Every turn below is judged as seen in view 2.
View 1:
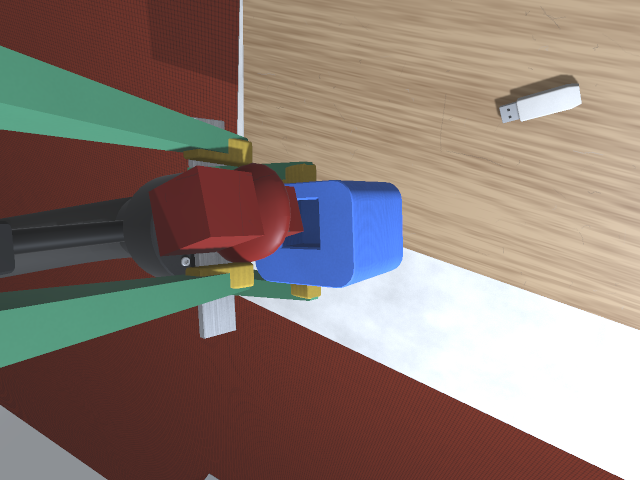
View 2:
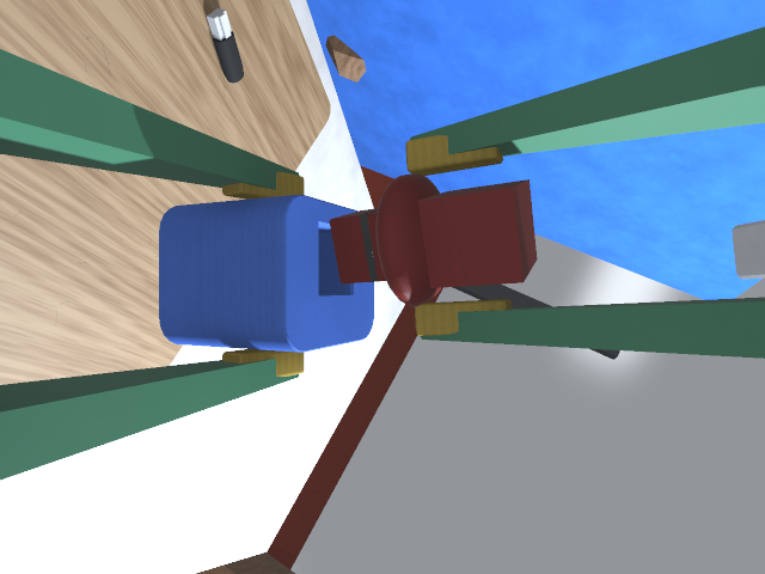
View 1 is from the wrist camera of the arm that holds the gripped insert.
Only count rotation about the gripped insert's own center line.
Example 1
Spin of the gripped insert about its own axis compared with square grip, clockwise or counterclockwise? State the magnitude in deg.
counterclockwise, 14.9°
